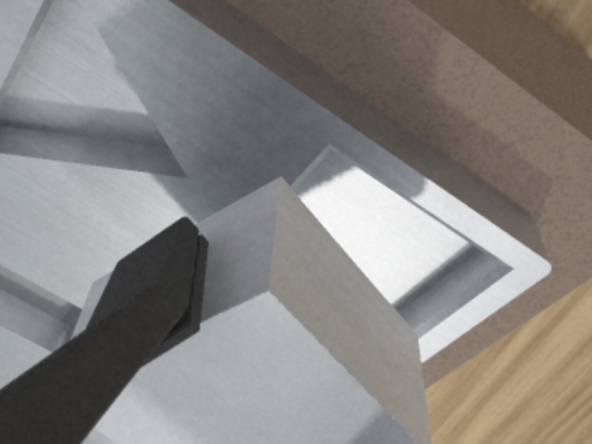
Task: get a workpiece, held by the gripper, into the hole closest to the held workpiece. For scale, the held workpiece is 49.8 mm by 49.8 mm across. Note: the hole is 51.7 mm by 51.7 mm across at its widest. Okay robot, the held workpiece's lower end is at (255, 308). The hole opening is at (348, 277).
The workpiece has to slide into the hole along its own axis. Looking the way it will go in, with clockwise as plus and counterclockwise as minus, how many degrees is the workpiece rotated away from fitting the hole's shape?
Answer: +18°
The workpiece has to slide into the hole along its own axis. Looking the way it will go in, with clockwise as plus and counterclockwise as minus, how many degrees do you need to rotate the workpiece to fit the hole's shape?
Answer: -18°
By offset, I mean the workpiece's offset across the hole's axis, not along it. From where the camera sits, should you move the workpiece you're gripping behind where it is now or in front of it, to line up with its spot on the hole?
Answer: Behind
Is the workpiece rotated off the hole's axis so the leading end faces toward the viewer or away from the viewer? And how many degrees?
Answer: toward, 1°
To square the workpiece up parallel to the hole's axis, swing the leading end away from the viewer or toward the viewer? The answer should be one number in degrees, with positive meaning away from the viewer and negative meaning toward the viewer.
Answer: +1
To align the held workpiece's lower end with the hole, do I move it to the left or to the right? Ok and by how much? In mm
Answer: right, 21 mm
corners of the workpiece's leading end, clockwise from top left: (93, 281), (281, 175), (418, 335), (235, 406)
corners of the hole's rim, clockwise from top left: (330, 154), (502, 269), (361, 373), (208, 284)
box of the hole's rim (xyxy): [208, 154, 502, 373]
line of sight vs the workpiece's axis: 46°
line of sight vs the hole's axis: 42°
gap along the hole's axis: 26 mm
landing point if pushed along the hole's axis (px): (268, 231)
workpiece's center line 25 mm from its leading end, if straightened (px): (238, 403)
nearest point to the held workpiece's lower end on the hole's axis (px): (346, 357)
